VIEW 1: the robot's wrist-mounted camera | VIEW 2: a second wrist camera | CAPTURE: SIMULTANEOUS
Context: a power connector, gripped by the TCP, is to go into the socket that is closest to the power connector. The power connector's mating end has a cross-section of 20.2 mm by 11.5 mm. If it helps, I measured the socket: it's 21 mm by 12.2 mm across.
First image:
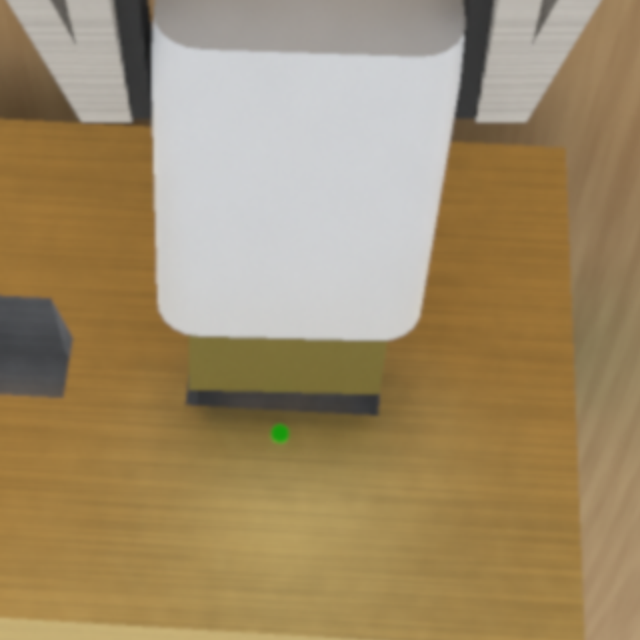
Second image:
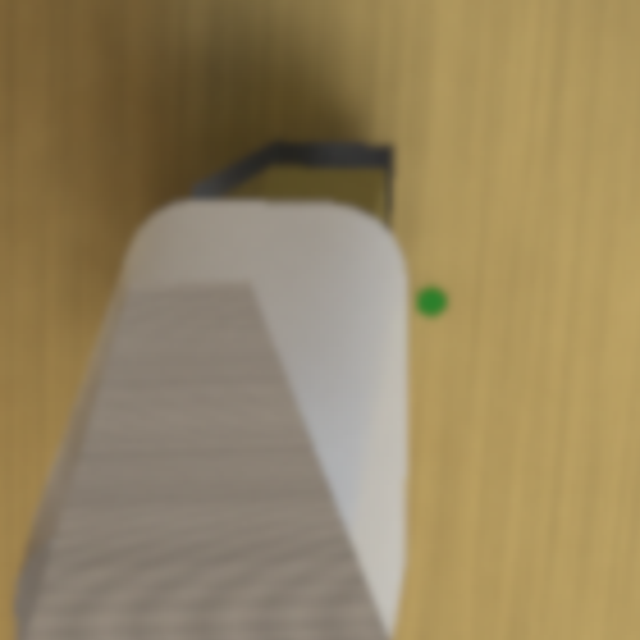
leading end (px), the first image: (284, 348)
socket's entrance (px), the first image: (285, 359)
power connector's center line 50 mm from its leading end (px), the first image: (308, 11)
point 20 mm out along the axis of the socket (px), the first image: (284, 267)
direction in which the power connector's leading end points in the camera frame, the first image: [-0.05, 0.68, 0.73]
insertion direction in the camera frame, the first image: [0.00, 0.57, 0.82]
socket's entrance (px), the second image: (287, 296)
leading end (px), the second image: (292, 320)
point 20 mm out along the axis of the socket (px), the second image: (297, 455)
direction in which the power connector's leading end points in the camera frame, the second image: [0.11, -0.50, 0.86]
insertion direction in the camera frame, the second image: [-0.03, -0.54, 0.84]
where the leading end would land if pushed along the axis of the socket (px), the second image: (291, 298)
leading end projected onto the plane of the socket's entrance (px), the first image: (284, 361)
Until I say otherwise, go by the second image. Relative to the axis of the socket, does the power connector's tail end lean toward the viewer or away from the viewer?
toward
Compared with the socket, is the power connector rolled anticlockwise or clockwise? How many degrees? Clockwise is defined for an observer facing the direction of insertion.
anticlockwise, 3.5°
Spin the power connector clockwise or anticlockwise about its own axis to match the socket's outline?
clockwise
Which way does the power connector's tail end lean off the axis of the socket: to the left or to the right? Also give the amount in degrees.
left, 7.5°
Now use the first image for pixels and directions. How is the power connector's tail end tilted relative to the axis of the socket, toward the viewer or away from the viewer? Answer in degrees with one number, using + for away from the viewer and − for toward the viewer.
7.6
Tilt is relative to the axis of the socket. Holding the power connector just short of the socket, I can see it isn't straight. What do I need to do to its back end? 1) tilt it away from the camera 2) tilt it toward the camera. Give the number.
2
